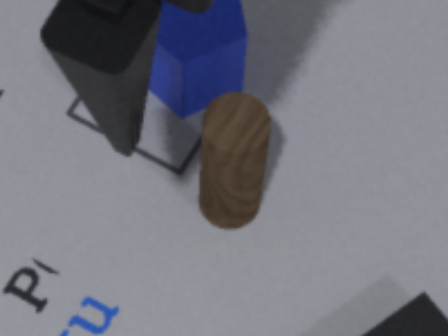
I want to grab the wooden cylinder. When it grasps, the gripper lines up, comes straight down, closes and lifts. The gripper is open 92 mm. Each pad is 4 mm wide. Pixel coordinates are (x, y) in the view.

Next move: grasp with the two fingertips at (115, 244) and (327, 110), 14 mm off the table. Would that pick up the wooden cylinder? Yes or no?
Yes
